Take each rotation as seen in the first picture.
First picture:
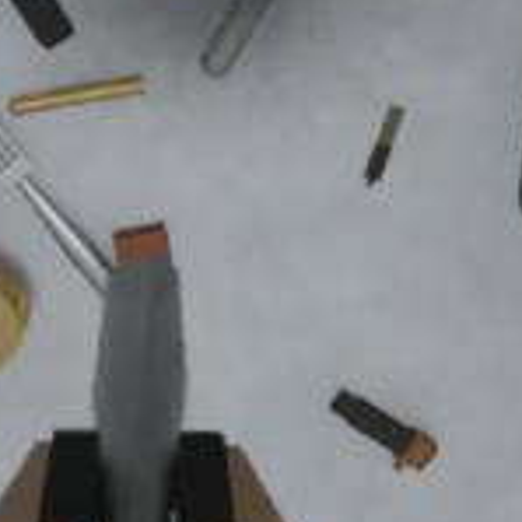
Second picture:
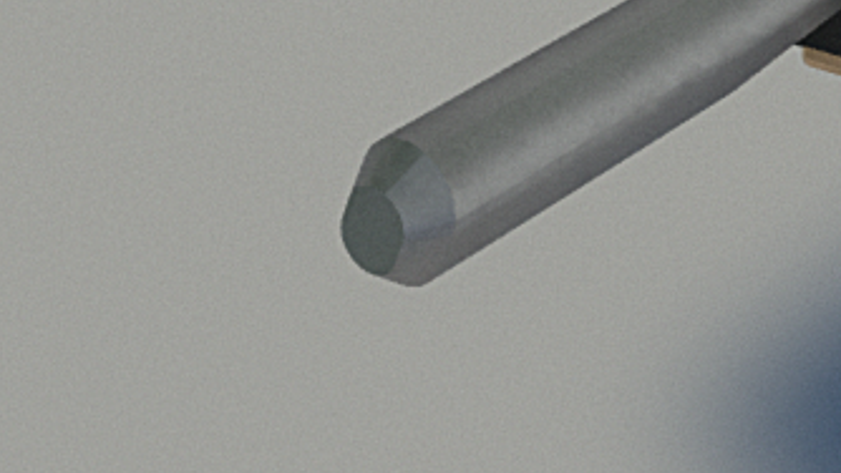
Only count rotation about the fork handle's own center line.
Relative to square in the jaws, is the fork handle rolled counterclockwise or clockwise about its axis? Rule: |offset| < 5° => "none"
Counterclockwise
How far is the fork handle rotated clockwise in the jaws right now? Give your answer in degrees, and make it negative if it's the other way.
-24
